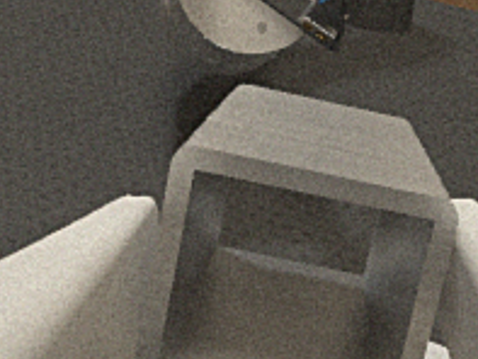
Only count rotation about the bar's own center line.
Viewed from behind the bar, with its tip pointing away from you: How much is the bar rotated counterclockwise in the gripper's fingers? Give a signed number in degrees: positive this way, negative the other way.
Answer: -12

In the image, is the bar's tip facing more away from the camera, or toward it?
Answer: Away

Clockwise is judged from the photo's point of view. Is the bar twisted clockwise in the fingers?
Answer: Yes
